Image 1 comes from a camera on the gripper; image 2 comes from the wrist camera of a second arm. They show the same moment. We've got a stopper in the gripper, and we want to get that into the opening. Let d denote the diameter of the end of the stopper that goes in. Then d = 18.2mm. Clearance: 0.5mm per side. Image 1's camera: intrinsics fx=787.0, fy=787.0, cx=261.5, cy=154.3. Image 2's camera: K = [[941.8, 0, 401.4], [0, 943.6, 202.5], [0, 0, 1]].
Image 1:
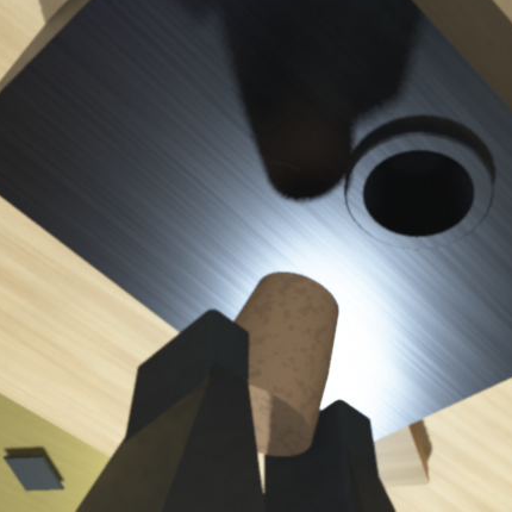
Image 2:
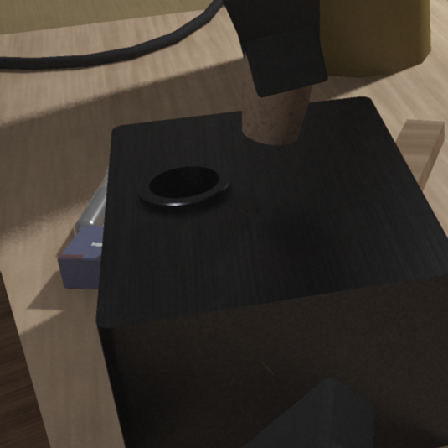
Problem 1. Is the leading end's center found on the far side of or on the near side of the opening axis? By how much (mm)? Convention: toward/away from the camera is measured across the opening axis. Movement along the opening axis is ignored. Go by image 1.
far side, 14.5 mm

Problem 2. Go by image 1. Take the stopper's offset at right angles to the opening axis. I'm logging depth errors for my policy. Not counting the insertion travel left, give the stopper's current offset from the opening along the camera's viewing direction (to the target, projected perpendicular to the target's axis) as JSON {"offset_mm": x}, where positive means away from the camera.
{"offset_mm": 14.5}

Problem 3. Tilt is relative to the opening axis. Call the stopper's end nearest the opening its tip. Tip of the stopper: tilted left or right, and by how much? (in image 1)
Right by 12°

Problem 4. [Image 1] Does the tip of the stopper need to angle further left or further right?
Further left

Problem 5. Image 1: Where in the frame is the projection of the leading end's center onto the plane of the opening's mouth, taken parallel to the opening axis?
(303, 252)

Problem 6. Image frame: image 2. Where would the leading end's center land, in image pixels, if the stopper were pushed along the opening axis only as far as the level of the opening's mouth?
(274, 174)

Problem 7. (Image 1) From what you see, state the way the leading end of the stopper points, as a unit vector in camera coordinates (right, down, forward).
[0.33, -0.63, 0.70]

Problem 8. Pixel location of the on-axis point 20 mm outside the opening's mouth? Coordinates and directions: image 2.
(173, 114)

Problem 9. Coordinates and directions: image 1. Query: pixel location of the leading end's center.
(297, 301)

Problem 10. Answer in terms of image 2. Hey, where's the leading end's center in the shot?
(270, 132)

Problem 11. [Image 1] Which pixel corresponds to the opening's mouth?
(417, 195)

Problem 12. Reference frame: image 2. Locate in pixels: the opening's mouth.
(184, 181)

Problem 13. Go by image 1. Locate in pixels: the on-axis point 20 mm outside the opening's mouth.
(423, 275)

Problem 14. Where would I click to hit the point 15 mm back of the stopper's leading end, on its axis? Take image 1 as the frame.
(270, 372)

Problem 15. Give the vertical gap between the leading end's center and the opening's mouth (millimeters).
12.8 mm

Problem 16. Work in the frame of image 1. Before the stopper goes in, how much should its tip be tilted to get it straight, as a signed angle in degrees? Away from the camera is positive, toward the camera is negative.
+6°

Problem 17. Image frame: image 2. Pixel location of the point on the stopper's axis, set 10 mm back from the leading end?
(275, 98)
